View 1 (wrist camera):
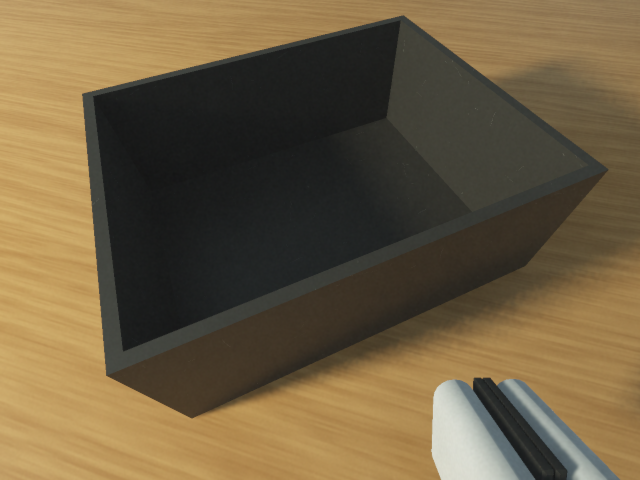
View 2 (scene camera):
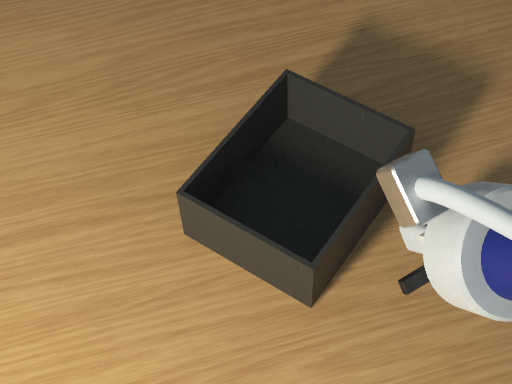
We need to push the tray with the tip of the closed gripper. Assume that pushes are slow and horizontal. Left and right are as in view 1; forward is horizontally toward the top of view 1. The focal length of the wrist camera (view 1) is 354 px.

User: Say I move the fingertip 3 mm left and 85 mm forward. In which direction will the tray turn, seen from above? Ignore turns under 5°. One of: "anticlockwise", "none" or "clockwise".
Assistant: anticlockwise

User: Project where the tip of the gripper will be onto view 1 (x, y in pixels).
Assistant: (412, 167)
